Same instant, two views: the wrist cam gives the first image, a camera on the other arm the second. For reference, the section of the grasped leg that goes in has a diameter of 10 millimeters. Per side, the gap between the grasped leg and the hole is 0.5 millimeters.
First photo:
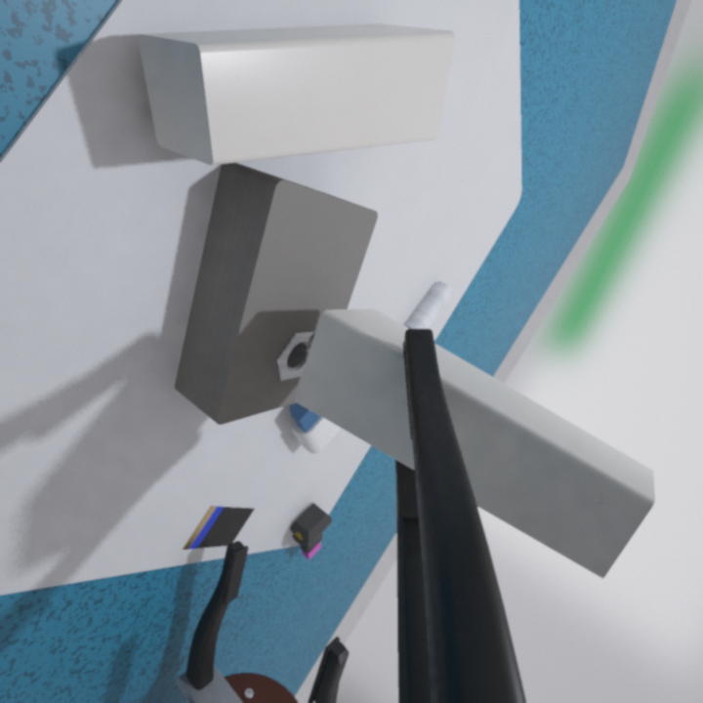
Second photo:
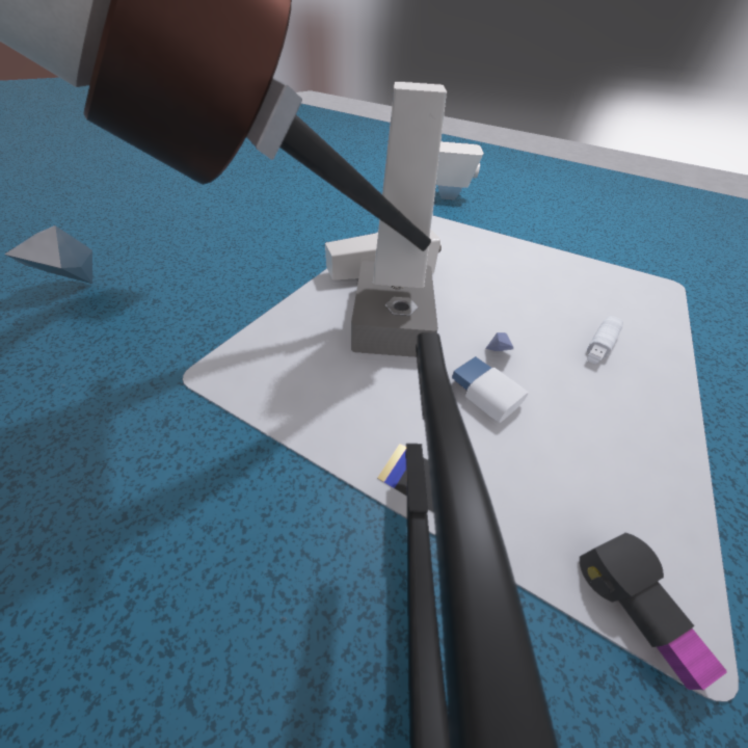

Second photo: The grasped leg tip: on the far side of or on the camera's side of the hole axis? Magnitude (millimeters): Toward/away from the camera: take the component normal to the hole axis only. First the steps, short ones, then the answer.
The second photo: tip at (397, 286), hole at (401, 305)
The first photo: tip at (315, 340), hole at (298, 356)
Let g be the gap along the axis, d the offset away from the second photo's camera, and s the offset to the right in the second photo
s ≈ -4.6 mm
In the second photo it looks 12.6 mm out along the axis: 0.82 g + 0.57 d + 0.01 s = 12.6
In the first photo it looks -8.0 mm across the axis (down is positive): -0.93 d - 0.38 s = -8.0
Solving: g = 8.1 mm, d = 10.5 mm
So: 10.5 mm to the far side
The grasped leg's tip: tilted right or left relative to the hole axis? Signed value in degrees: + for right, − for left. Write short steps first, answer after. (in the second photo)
Tip at (397, 286)
50 mm back along its center line: (405, 211)
If it were straight, that would be at (405, 211)
The difference has a component of 0.0 px left
At about 1.71 px/mm, that's 0.0 / 1.71 = 0.0 mm
Its tail end leans asin(0.0 / 50) = 0° that way
So: 0
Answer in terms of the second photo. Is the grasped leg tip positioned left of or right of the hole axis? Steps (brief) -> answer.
Tip at (397, 286), hole at (401, 305)
Gap along the axis ≈ 8.0 mm
Pushed straight in, it lands at (396, 295)
Its miss has a component of 6.6 px left
Scale that way ≈ 1.42 px/mm
Offset = 6.6 / 1.42 = 4.6 mm
So: left
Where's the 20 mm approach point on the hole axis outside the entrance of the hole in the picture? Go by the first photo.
(338, 380)
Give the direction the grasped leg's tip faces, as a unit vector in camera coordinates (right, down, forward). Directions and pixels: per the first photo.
[-0.77, -0.43, 0.47]
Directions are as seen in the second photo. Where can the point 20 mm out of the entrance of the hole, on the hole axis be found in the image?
(404, 279)
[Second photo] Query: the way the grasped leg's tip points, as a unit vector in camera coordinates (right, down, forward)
[-0.05, 0.68, 0.73]
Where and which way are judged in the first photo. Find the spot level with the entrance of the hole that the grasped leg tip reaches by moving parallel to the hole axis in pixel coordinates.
(299, 331)
